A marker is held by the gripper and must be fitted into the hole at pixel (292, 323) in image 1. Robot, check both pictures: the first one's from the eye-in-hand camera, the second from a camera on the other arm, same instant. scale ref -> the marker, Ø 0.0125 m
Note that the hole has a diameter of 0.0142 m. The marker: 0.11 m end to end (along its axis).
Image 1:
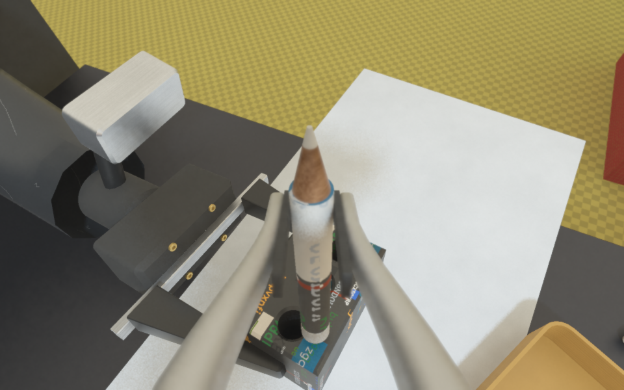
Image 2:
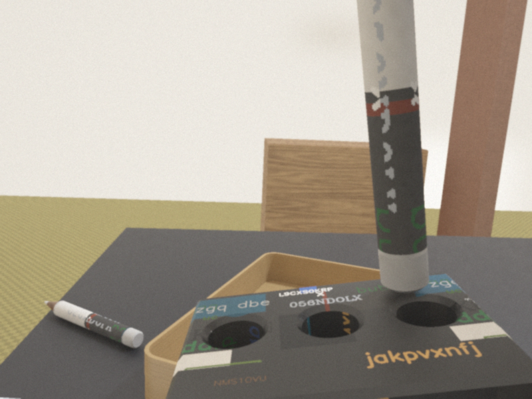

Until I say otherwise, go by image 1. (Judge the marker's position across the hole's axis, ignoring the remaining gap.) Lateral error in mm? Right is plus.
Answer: 10.2 mm
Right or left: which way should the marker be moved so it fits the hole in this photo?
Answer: left
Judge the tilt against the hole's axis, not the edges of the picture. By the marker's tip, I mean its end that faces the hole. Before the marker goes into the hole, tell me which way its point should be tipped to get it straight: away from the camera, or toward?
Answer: Away
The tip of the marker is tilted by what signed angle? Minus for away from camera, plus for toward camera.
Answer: +2°
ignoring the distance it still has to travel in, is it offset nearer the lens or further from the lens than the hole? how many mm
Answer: nearer the lens, 5.0 mm
